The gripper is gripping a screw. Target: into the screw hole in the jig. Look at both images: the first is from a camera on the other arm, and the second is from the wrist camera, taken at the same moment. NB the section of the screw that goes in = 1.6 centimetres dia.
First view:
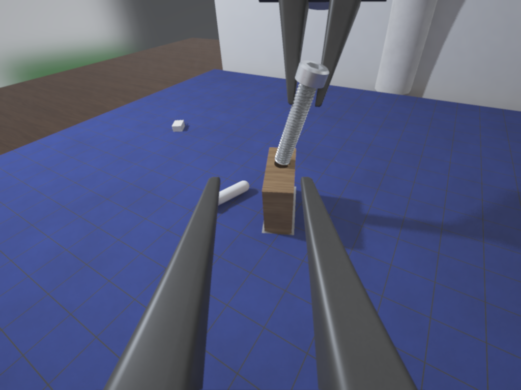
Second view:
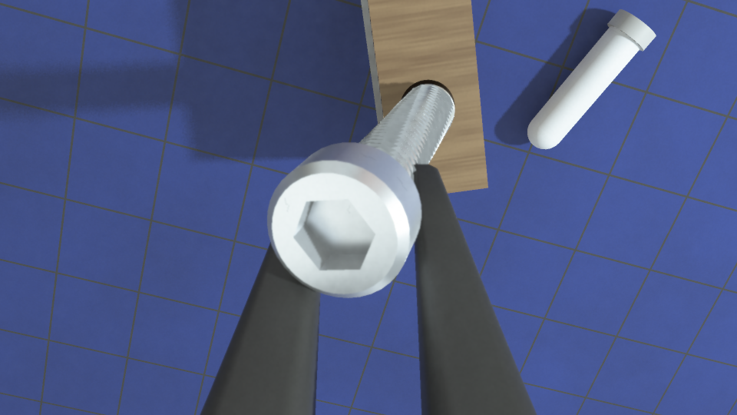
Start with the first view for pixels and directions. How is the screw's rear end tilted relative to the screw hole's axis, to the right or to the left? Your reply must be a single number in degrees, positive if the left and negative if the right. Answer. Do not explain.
-15
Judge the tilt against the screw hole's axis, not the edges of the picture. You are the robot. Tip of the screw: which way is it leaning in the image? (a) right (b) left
b
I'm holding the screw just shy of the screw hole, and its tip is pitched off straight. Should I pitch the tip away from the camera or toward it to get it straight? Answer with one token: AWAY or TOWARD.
AWAY
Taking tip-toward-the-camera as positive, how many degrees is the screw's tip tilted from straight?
2 degrees
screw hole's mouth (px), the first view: [282, 163]
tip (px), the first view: [282, 160]
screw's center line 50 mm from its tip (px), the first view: [297, 116]
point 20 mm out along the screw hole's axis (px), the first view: [282, 147]
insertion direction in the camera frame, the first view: [0.05, 0.70, 0.71]
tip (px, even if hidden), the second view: [429, 109]
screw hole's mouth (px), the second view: [427, 107]
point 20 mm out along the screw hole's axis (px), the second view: [433, 117]
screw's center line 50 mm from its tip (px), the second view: [392, 157]
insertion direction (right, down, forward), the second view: [0.00, -0.28, 0.96]
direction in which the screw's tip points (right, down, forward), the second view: [0.25, -0.36, 0.90]
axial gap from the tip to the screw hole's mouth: 0.3 cm
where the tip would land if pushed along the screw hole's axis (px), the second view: [428, 108]
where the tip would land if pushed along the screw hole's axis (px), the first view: [282, 163]
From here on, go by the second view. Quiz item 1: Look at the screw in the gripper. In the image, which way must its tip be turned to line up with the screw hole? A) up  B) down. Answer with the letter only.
B
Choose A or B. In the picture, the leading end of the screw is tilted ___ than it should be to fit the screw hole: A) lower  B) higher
B
